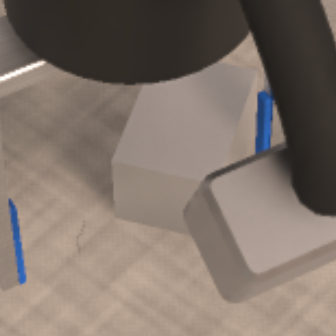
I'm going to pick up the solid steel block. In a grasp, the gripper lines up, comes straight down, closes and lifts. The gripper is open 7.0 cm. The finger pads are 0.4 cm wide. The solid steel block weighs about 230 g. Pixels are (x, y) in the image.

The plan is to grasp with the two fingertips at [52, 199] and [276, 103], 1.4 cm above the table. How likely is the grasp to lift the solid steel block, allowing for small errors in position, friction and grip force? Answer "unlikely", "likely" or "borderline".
likely
